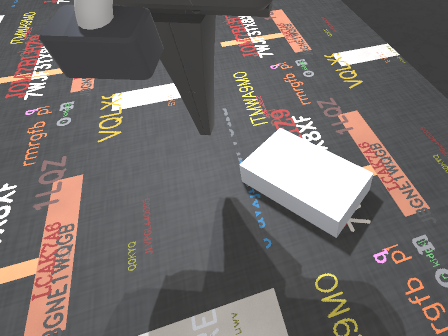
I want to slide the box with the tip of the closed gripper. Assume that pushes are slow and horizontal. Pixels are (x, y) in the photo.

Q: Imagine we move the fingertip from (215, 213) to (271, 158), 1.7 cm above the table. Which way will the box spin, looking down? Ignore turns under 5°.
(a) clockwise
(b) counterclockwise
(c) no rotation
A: a
